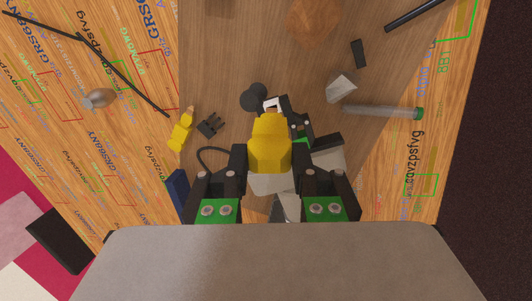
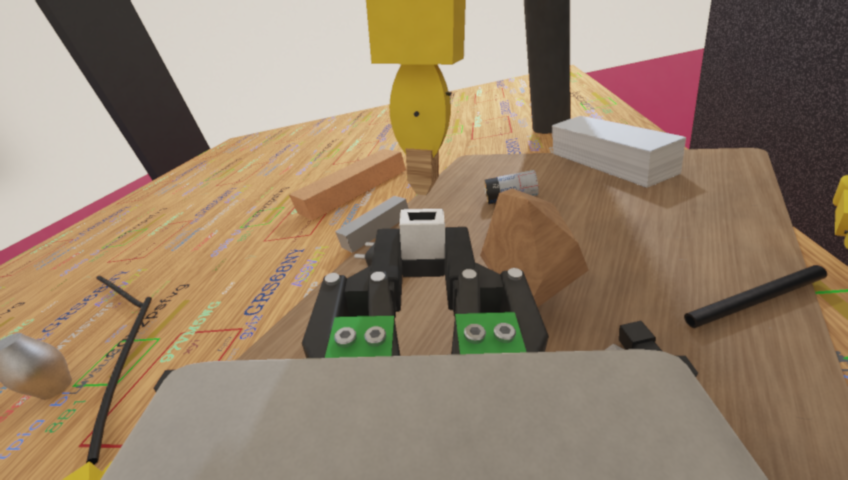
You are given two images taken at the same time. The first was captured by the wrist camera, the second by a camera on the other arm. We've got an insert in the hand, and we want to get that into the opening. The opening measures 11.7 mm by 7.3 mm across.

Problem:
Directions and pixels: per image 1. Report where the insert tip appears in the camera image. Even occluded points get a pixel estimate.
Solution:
(271,109)
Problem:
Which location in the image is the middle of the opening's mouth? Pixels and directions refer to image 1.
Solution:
(272,109)
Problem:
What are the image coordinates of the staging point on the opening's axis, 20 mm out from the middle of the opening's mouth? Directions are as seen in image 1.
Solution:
(272,115)
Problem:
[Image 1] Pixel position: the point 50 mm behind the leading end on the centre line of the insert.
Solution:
(270,129)
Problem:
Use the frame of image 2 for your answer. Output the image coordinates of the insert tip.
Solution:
(422,193)
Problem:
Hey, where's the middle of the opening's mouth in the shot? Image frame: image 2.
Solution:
(422,216)
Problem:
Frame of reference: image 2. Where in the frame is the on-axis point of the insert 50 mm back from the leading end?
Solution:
(418,43)
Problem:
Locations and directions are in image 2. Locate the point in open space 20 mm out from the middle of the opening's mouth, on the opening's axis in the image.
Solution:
(420,165)
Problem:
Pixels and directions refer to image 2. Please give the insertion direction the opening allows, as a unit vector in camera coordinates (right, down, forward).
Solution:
[0.02, 0.85, 0.52]
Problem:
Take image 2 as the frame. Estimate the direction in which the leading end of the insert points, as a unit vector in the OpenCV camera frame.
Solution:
[0.02, 0.85, 0.52]
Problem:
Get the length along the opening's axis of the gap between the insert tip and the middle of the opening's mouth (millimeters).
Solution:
8 mm
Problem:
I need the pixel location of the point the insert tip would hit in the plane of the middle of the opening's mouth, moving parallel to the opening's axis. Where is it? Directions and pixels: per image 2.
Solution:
(422,212)
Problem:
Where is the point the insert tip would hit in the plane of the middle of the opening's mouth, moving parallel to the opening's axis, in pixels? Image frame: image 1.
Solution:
(272,106)
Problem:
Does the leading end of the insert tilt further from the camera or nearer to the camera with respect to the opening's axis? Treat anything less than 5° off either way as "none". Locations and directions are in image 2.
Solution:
none
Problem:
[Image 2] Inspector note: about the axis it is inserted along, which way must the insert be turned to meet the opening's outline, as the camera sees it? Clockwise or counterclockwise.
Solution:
counterclockwise
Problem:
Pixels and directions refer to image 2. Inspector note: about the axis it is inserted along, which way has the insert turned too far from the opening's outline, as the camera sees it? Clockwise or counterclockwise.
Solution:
clockwise
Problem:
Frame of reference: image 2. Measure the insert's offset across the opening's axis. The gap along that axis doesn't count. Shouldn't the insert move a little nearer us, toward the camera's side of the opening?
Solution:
Yes
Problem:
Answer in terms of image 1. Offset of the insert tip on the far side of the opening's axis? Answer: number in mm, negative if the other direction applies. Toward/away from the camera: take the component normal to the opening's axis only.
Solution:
-3
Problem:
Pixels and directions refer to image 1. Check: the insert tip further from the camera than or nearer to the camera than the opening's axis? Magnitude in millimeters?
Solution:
nearer, 3 mm
